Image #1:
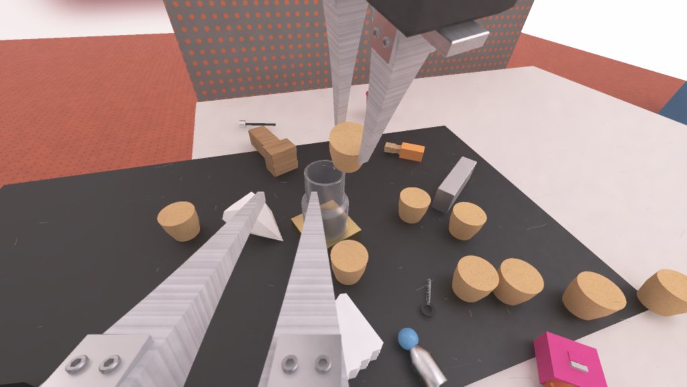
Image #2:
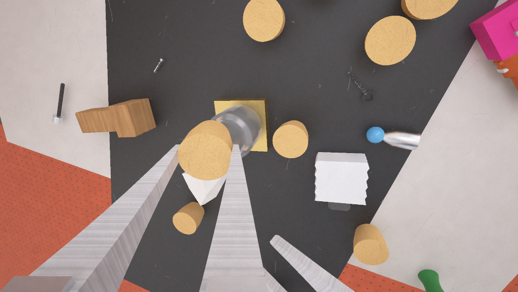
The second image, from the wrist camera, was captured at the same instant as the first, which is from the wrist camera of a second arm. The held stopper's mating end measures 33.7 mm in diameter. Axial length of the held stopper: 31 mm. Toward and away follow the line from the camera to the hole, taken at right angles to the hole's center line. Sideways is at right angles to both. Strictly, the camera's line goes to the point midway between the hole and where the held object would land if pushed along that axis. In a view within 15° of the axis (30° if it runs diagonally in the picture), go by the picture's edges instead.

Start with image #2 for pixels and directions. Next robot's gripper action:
Swing the held stopper's tail end 15.9° toward the top of the picture and 8.6° to the far side, pivoting on its leading end. Shift the held stopper 9.2 mm toward the bottom of the picture and 18.9 mm to the far side. Then push it straight in.
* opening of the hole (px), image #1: (324, 171)
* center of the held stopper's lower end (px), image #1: (347, 160)
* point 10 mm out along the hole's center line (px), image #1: (324, 163)
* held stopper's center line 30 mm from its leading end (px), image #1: (350, 138)
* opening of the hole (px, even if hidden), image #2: (211, 152)
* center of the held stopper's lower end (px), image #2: (212, 136)
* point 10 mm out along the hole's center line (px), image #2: (205, 157)
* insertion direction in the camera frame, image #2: [0.27, -0.36, 0.89]
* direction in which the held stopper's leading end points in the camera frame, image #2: [-0.02, -0.48, 0.88]
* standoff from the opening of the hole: 11.8 mm
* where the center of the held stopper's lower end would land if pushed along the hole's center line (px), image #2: (218, 131)
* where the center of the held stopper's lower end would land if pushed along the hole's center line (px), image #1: (346, 170)
